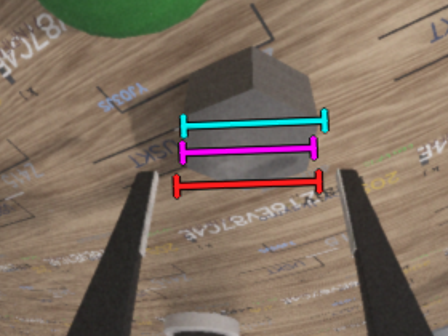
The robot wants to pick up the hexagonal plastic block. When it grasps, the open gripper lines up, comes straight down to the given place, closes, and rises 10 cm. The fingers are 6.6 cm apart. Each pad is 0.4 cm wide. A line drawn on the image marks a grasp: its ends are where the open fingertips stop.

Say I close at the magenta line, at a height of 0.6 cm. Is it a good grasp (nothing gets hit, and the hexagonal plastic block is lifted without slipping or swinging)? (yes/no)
no
